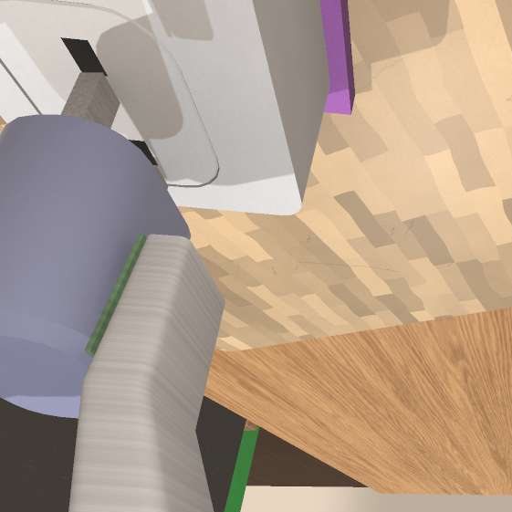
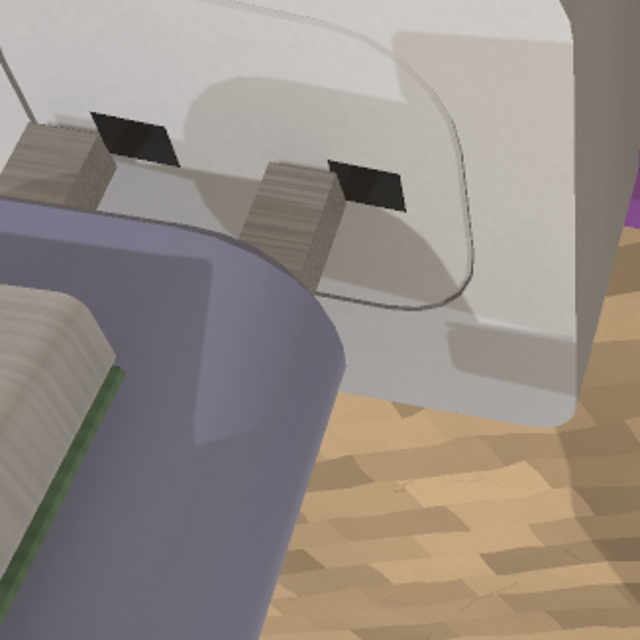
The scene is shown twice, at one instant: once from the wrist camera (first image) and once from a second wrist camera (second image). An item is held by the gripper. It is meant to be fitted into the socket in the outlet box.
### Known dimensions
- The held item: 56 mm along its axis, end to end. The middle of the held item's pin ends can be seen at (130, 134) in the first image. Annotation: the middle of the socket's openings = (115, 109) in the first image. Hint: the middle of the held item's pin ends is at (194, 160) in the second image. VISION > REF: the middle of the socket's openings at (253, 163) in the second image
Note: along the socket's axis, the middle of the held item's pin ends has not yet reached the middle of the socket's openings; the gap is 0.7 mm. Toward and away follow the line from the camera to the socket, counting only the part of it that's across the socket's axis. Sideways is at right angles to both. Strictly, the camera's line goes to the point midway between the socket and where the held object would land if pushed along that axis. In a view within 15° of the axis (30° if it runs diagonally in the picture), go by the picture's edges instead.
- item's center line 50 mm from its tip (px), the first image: (56, 346)
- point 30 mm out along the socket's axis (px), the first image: (53, 227)
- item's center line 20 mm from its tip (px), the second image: (121, 325)
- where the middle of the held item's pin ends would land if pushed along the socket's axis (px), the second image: (196, 156)
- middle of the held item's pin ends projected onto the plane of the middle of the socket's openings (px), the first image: (131, 132)
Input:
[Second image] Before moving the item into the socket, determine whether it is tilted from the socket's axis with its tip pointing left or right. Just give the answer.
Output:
left
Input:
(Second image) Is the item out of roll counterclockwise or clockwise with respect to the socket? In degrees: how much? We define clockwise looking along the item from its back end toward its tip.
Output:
counterclockwise, 1°
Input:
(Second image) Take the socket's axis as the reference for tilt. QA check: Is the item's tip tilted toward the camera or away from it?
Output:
The tip is tilted 5° toward the camera.
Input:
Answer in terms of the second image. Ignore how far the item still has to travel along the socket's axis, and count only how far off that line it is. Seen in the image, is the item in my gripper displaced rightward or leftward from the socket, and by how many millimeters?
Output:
Leftward, 4 mm
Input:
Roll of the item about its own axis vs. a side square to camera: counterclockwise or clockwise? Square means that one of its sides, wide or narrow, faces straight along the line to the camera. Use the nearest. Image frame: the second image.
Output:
counterclockwise
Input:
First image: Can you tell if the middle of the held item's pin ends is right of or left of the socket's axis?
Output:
right
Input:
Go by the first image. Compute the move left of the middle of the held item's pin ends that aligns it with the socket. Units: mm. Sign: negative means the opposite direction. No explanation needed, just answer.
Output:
+4
